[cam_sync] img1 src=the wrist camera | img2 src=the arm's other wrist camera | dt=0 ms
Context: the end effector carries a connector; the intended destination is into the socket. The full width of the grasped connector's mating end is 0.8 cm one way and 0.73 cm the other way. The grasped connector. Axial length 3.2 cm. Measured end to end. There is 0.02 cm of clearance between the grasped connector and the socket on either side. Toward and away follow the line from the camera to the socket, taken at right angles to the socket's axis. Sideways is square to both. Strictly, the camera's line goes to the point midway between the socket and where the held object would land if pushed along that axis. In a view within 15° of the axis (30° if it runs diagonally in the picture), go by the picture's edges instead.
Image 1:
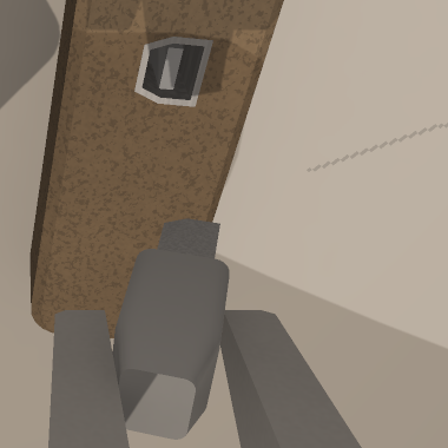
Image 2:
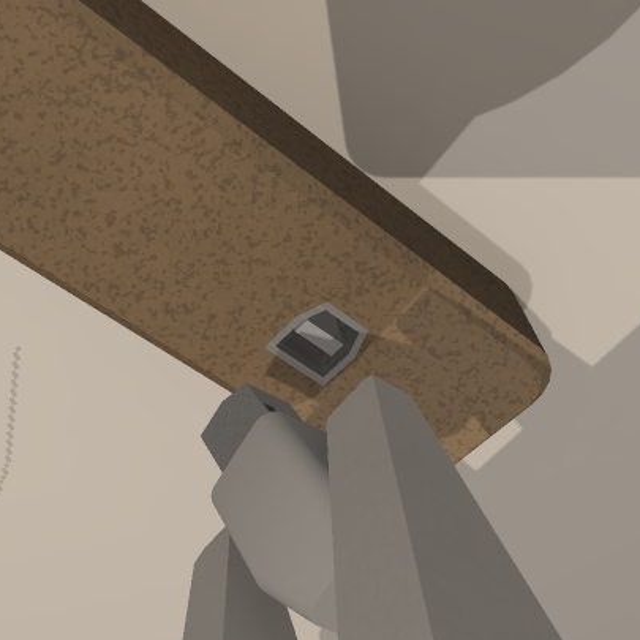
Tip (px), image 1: (188, 243)
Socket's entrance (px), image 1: (171, 71)
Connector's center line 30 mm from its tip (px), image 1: (157, 389)
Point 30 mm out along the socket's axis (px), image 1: (208, 181)
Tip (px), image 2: (248, 420)
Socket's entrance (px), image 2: (320, 341)
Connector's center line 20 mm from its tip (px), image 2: (317, 518)
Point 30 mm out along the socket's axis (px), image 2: (365, 506)
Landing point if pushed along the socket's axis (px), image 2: (227, 298)
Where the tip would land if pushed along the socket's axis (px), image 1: (164, 154)
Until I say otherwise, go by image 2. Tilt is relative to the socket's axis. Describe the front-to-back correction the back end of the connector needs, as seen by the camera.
Leaning away from the camera
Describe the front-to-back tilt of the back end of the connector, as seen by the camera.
Leaning toward the camera
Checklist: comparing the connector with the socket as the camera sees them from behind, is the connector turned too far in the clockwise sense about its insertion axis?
No
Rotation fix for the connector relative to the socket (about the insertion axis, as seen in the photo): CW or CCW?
CW
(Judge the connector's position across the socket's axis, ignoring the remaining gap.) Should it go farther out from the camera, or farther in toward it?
Farther out from the camera, 9.8 mm.
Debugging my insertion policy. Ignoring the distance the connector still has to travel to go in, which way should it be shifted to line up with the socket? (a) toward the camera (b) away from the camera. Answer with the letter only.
b
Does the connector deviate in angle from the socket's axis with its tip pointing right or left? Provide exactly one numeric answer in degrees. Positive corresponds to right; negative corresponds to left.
-13.9
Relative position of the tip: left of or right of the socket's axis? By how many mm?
Left, 10.0 mm
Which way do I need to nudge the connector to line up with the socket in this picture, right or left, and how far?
Right, 10.0 mm
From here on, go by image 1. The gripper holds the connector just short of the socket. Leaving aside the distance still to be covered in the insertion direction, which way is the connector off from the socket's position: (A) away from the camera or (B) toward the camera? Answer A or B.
A
